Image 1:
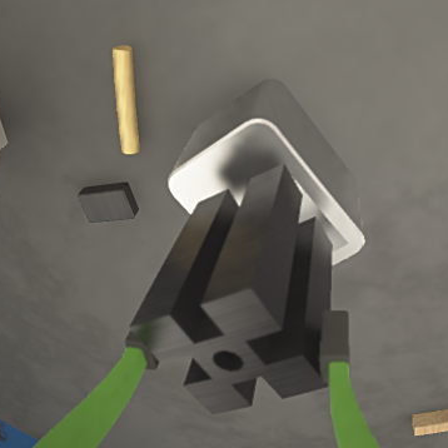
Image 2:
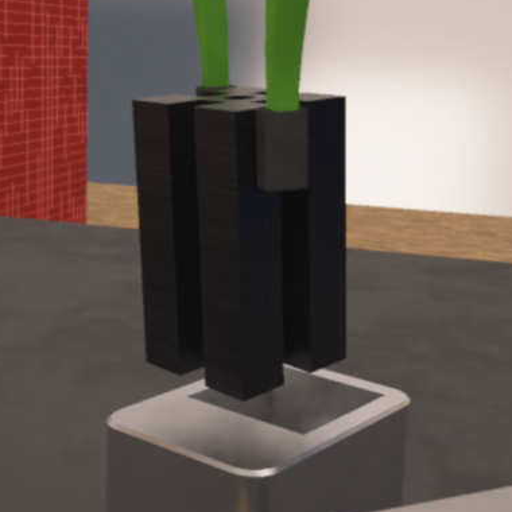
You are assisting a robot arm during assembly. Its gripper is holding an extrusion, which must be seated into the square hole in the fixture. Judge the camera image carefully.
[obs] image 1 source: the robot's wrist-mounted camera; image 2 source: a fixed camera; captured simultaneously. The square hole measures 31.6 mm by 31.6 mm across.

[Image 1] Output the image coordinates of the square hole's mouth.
(282, 233)

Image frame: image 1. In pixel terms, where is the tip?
(265, 224)

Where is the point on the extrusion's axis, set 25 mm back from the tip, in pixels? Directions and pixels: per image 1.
(251, 274)

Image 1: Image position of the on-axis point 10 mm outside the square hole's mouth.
(280, 252)

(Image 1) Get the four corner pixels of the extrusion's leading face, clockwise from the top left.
(197, 201), (284, 163), (332, 244), (248, 276)

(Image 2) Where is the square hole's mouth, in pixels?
(287, 395)

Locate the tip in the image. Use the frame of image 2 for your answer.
(246, 360)

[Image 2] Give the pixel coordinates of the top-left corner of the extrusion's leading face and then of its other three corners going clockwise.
(146, 362), (248, 326), (346, 358), (243, 401)

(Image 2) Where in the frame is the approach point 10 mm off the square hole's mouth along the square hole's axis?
(289, 352)

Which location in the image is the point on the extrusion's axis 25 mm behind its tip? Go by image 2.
(243, 246)

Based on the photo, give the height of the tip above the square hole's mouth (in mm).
10.1

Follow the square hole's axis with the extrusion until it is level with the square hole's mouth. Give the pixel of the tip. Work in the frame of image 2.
(244, 405)

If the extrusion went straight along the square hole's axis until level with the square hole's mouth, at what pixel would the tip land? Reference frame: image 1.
(268, 205)

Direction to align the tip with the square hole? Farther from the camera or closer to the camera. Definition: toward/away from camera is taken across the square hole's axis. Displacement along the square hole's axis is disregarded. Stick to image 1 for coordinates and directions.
Farther

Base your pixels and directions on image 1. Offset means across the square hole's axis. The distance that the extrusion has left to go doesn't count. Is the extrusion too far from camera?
No

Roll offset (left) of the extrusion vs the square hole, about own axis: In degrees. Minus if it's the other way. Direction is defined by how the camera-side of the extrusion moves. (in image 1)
-7.5

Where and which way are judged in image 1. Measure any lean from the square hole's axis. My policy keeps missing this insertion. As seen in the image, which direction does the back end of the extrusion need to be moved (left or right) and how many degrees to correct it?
Right, 3.2 degrees

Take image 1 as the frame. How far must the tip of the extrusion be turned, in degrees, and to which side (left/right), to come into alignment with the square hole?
3.2 degrees, left

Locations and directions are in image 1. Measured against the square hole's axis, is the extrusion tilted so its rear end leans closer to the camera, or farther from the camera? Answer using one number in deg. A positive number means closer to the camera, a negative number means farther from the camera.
4.0

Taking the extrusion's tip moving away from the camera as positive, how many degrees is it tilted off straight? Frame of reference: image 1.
4.0°

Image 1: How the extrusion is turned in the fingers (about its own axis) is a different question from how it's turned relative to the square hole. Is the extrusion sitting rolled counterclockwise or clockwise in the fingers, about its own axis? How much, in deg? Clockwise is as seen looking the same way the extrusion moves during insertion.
25.5° counterclockwise

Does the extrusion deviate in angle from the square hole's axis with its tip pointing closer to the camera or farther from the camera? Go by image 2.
Farther

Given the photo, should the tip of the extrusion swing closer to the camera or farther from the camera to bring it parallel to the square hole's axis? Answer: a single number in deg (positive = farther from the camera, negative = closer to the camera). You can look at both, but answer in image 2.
-3.8

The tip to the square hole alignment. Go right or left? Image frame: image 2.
Right
